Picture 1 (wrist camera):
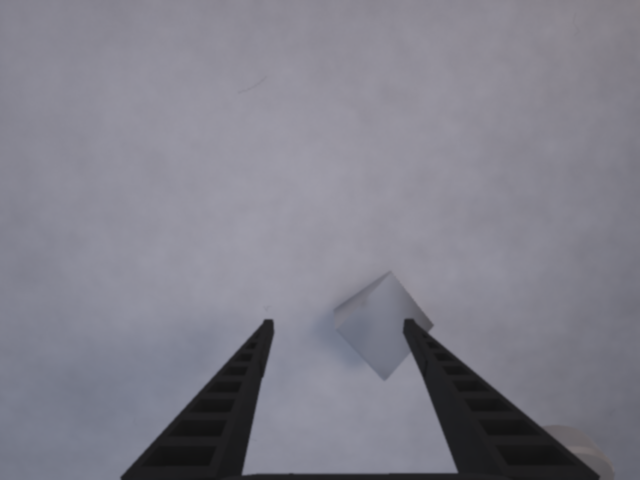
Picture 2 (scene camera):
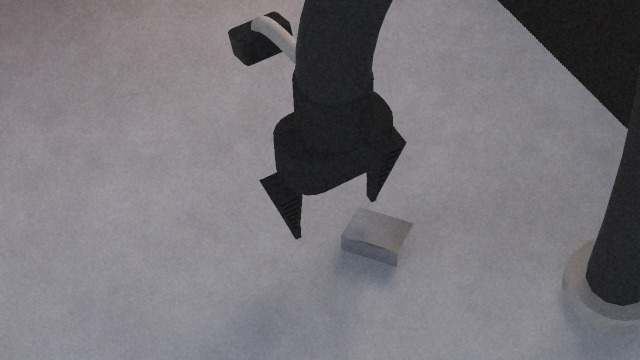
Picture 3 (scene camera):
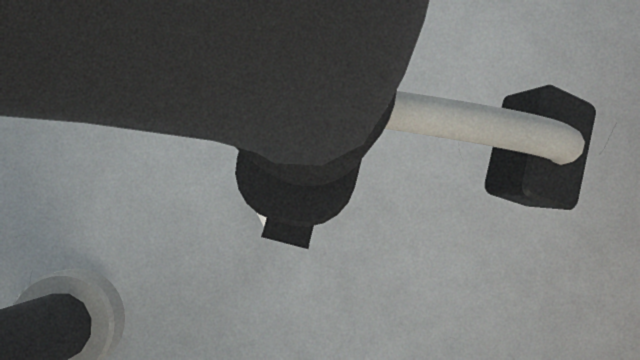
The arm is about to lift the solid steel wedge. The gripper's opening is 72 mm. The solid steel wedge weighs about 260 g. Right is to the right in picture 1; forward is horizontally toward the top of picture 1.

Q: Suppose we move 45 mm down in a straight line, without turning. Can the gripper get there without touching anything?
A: No.
